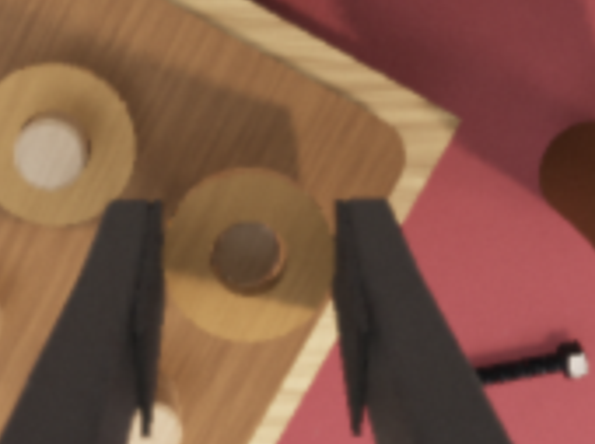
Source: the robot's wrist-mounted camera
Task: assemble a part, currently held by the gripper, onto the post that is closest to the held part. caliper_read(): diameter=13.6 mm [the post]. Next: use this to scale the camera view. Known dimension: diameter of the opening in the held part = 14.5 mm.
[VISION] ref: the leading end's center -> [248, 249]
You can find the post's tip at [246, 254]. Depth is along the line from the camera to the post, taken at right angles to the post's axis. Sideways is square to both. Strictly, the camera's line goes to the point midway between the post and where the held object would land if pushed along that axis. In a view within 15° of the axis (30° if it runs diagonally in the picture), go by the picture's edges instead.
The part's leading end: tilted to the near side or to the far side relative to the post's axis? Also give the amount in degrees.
far side, 3°

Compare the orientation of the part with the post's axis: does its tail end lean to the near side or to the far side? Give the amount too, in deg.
near side, 3°

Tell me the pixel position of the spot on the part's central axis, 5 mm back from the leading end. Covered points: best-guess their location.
[248, 255]

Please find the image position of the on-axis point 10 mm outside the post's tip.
[252, 267]

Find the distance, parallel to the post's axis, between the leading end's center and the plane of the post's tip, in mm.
Hard to tell from this far: roughly 0 to 7 mm. A closer look would help.

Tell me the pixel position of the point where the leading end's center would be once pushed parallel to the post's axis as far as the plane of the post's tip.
[247, 246]

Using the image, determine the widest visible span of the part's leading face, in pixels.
165 px

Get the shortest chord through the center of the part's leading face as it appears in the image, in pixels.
160 px

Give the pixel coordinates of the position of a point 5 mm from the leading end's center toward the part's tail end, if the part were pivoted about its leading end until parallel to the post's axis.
[251, 255]

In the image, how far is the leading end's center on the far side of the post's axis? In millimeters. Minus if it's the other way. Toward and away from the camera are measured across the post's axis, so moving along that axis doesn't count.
-2

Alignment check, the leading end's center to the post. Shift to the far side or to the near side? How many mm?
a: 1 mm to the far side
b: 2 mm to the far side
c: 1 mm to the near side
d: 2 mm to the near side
b

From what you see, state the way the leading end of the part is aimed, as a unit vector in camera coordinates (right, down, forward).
[-0.02, -0.24, 0.97]
